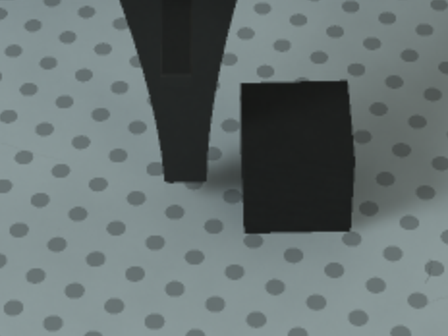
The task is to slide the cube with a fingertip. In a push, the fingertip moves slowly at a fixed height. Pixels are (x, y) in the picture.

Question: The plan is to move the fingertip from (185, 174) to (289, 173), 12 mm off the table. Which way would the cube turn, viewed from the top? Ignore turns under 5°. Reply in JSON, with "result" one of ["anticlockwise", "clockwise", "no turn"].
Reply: {"result": "no turn"}
